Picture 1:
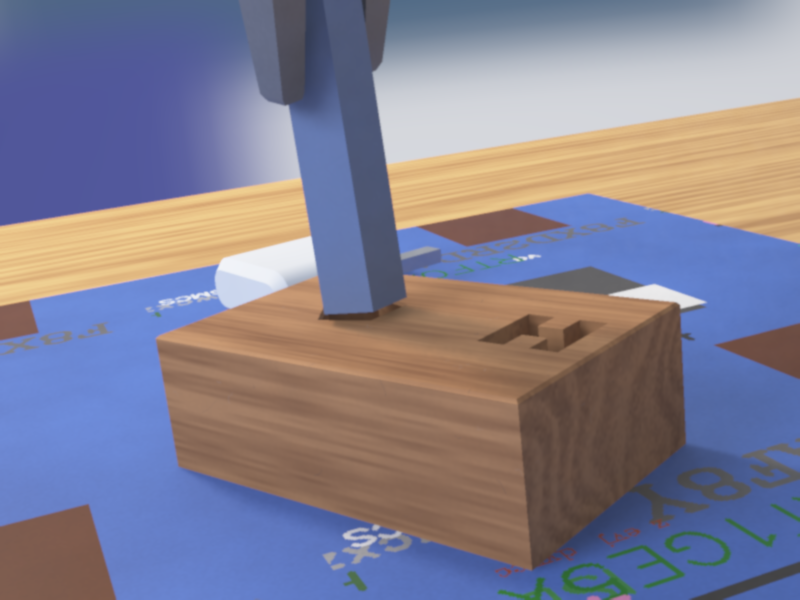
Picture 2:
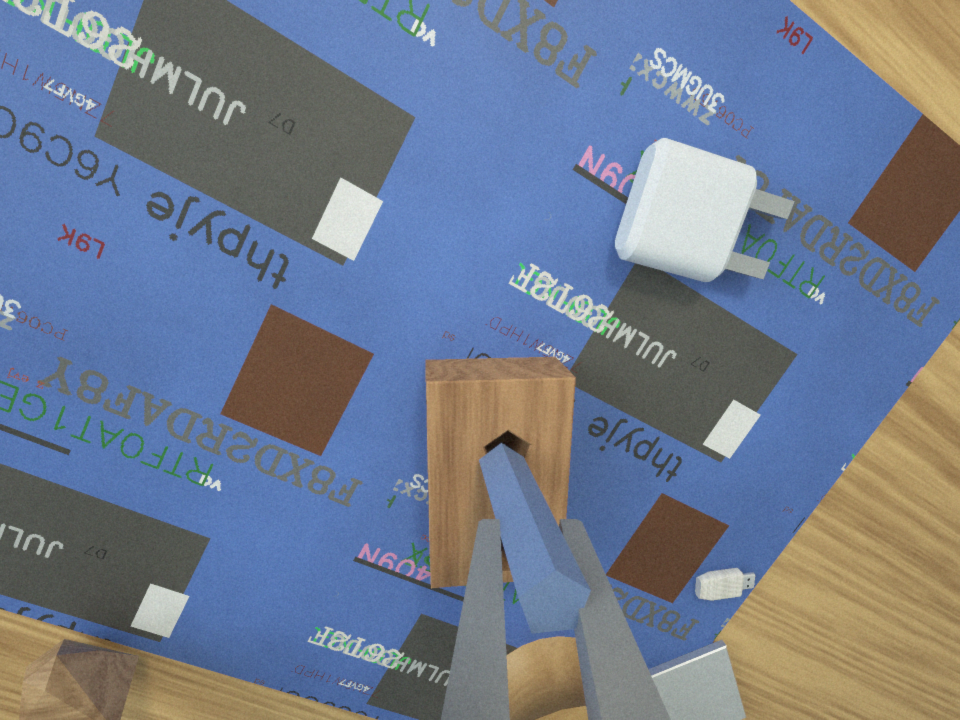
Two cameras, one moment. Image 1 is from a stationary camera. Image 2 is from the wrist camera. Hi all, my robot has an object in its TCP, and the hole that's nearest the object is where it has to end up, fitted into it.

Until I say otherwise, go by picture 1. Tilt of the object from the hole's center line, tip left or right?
right
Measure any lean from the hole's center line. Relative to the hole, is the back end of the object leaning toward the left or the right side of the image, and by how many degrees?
Toward the left side, 2 degrees
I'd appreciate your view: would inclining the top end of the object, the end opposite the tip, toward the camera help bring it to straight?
Yes
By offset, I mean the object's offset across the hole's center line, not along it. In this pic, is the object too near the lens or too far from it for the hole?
Too near
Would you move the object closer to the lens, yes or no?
No
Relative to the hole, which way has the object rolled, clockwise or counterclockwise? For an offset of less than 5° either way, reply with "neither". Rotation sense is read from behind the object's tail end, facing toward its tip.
neither
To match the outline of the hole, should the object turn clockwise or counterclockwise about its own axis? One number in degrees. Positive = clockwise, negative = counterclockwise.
+1
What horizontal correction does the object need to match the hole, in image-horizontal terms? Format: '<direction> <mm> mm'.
left 0.7 mm
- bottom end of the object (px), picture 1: (362, 303)
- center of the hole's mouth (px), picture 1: (359, 308)
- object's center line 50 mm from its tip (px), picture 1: (317, 26)
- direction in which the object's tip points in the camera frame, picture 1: [0.15, 0.96, 0.23]
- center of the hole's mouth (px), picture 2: (507, 453)
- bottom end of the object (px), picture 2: (501, 465)
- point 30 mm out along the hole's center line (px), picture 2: (525, 501)
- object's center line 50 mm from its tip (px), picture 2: (535, 553)
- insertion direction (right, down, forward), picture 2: [-0.12, -0.28, 0.95]
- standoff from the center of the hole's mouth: 2.1 mm
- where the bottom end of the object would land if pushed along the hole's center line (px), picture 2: (500, 462)
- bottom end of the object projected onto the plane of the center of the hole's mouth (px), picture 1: (364, 313)
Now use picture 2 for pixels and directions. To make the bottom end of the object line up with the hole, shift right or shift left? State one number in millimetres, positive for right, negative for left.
+3.3
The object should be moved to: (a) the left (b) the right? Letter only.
b
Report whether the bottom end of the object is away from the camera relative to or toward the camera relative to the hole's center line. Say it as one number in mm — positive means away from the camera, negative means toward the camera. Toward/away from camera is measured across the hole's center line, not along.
+2.3
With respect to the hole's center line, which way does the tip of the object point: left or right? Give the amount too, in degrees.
left, 1°
